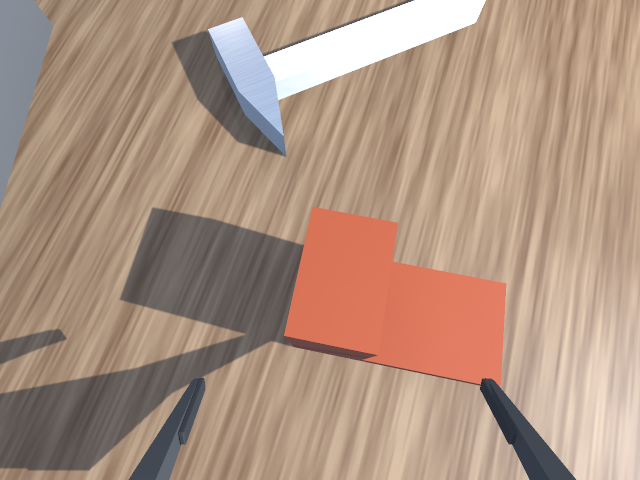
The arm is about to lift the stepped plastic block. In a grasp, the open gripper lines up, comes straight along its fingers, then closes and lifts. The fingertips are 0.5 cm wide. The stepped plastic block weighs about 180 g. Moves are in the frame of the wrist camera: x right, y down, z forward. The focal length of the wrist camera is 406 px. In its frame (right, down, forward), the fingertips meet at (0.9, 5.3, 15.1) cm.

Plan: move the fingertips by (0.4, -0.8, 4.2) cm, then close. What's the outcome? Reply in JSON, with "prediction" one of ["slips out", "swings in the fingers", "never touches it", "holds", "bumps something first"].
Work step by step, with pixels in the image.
Open fingertips: (239, 334) and (454, 334)
Their height above the table: 3.1 cm
Way in: clear.
The fingers overlap it by 1.9 cm from their tips.
Width at the pads: 3.6 cm
Once gripped, the pads press on it head-on.
Weight: about 180 g
Center of mass: (368, 302)
The pads can hold that.
Answer: {"prediction": "holds"}

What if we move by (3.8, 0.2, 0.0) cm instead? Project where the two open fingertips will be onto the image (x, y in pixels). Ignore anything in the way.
(306, 387) and (581, 387)

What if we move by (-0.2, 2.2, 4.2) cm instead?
(227, 398) and (441, 398)

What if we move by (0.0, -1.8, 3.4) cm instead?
(226, 317) and (451, 317)

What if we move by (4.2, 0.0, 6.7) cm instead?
(320, 338) and (509, 338)

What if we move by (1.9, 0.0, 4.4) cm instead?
(270, 350) and (482, 350)

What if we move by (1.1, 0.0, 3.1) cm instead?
(249, 358) and (477, 358)
